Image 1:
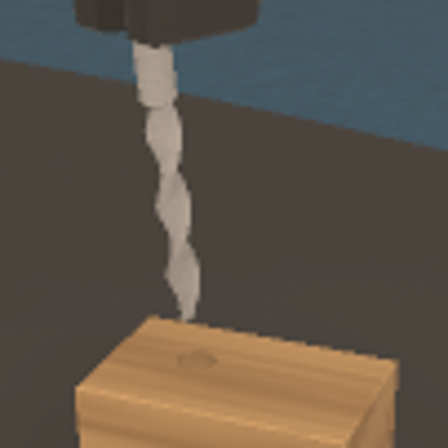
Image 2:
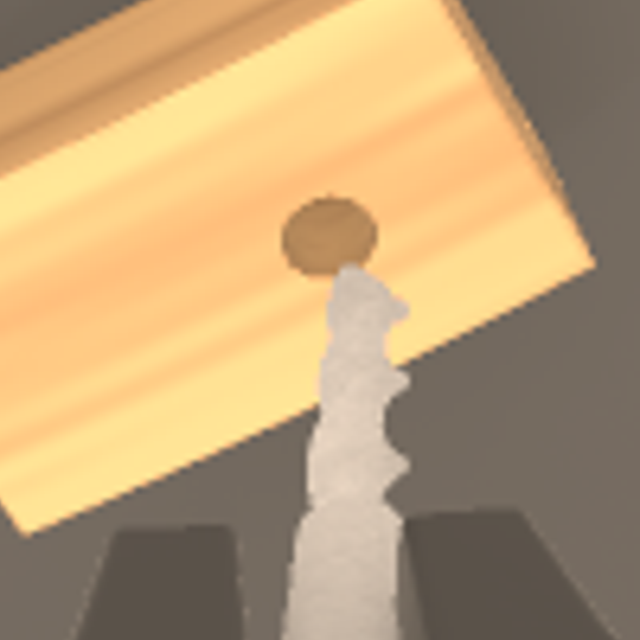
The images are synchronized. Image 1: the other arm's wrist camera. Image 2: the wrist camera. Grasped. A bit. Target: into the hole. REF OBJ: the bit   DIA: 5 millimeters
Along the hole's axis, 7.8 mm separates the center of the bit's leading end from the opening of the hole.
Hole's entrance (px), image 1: (196, 360)
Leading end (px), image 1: (188, 311)
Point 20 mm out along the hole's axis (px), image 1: (192, 242)
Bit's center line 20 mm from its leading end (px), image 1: (173, 205)
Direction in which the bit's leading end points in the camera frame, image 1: [0.07, 0.72, 0.69]
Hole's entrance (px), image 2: (329, 238)
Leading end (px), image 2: (369, 294)
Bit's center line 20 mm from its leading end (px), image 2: (361, 407)
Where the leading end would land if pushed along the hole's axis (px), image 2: (356, 237)
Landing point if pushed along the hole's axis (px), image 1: (189, 356)
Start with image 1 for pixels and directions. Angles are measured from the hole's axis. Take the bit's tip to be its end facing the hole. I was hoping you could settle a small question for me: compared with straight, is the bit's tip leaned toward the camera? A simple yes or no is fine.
No
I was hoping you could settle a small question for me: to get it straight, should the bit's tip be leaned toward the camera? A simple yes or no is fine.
Yes
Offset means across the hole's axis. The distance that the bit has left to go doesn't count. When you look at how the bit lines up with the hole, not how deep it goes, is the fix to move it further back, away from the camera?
No
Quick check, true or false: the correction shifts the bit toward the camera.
True
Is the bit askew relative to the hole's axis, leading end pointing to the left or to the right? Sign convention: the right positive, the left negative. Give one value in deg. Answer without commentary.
4.6
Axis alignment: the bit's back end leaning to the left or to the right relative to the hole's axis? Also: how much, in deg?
4.6 degrees left
